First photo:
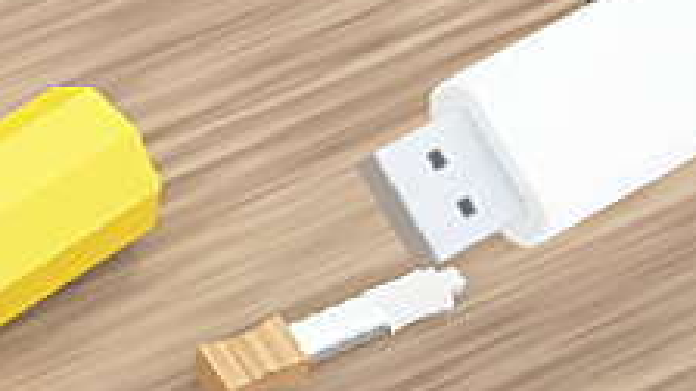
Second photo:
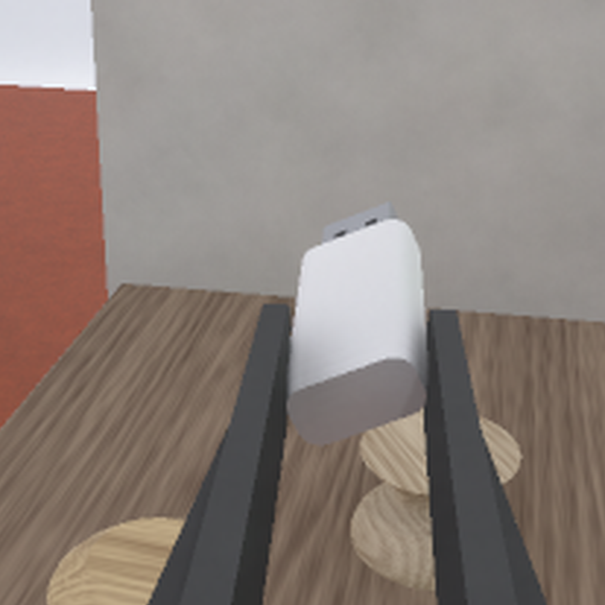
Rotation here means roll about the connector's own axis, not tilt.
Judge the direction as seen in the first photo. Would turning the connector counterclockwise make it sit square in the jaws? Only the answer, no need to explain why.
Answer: yes
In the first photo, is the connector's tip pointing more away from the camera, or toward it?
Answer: toward
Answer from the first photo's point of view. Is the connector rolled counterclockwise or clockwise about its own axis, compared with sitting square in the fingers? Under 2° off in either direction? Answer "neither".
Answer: clockwise
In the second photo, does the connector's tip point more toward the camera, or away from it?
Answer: away
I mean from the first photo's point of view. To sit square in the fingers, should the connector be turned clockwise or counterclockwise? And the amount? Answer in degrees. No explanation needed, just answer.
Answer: counterclockwise, 24.7°
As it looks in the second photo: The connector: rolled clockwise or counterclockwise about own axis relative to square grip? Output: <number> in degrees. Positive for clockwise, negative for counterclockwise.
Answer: -24.7
